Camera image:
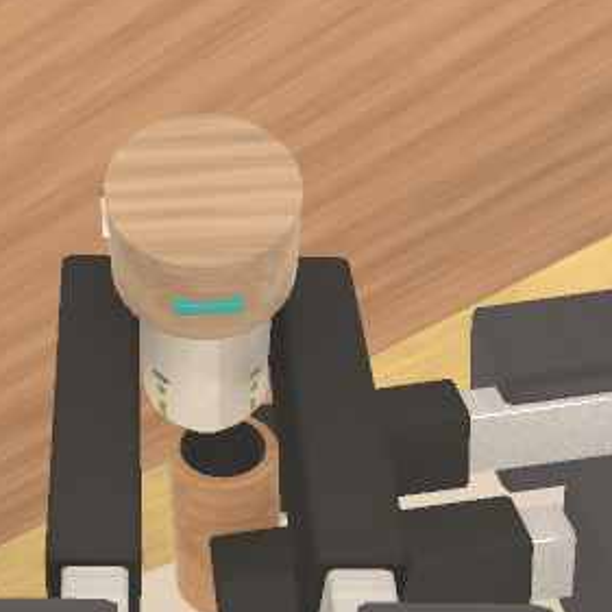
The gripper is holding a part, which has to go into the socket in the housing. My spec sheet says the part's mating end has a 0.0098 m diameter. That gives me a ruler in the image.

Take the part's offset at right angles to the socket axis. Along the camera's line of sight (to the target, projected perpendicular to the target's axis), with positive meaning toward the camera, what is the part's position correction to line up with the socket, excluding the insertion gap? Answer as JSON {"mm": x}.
{"mm": -1}
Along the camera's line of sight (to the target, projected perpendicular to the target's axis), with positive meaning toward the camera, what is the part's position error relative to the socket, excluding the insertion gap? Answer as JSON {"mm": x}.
{"mm": 1}
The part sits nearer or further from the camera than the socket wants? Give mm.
Nearer, 1 mm.
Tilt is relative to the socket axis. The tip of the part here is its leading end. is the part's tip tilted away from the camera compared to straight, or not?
yes
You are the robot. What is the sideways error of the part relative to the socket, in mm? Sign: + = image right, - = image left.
-2 mm
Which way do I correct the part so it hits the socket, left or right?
right
